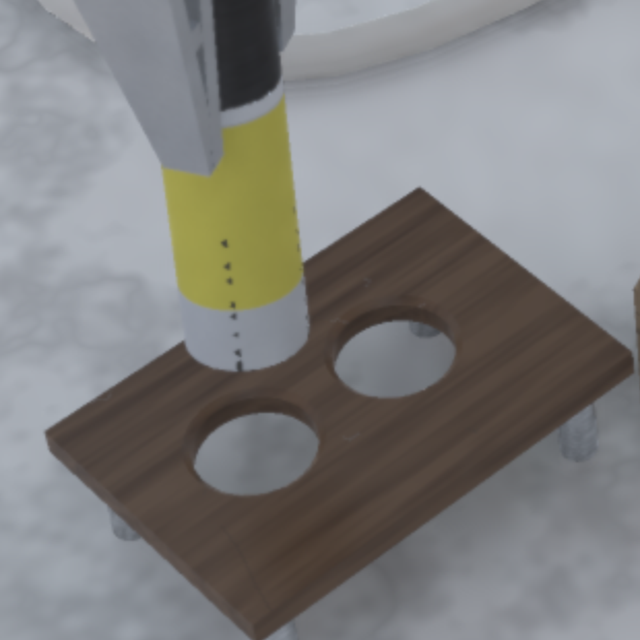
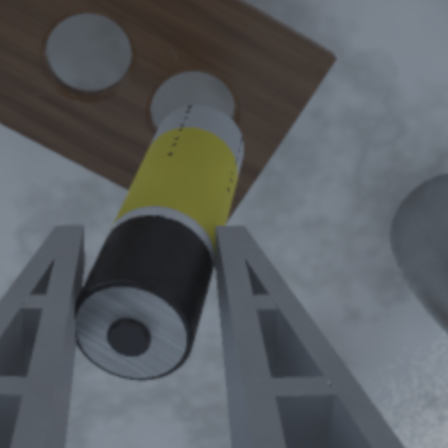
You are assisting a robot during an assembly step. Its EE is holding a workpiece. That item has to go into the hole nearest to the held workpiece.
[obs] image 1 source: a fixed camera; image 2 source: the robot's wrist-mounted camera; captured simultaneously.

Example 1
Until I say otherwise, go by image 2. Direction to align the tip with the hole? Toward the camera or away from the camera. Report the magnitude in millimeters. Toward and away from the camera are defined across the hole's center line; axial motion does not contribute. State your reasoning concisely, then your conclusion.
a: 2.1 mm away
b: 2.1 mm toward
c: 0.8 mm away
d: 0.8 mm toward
Image 2: tip at (199,145), hole at (193,113)
Image 1: tip at (247,336), hole at (253,440)
Let g be the gap along the axis, d the offset away from image 2's camera, and s the offset to the right in image 2
s ≈ 0.5 mm
In image 2 it looks 5.1 mm out along the axis: 0.36 g + 0.93 d = 5.1
In image 1 it looks 11.9 mm out along the axis: 0.66 g + 0.3 d - 0.69 s = 11.9
Solving: g = 19.5 mm, d = -2.1 mm
Answer: a
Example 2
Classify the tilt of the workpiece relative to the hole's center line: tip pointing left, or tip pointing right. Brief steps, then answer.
Tip at (199,145)
50 mm back along its center line: (130,334)
If it were straight, that would be at (221,323)
The difference has a component of 92.6 px left
At about 8.99 px/mm, that's 92.6 / 8.99 = 10.3 mm
Its rear end leans asin(10.3 / 50) = 12° that way, so its tip points right
Answer: Right
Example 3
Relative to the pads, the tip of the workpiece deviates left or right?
Right
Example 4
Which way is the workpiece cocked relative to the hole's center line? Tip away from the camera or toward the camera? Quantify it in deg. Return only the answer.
1° toward
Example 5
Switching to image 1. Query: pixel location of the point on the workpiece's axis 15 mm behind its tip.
(234,229)
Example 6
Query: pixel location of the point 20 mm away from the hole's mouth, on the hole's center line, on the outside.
(230,328)
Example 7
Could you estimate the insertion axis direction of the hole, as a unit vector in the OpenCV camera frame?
[0.01, 0.71, 0.71]
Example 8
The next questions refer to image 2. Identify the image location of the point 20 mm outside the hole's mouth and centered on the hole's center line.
(198,158)
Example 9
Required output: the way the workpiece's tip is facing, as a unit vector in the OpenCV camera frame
[0.25, -0.39, 0.89]
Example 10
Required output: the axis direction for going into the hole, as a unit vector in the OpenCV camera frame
[0.05, -0.36, 0.93]
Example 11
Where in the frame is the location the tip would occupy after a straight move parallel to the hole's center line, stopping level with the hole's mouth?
(194,102)
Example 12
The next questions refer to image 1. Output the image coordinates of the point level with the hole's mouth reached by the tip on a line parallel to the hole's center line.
(269,445)
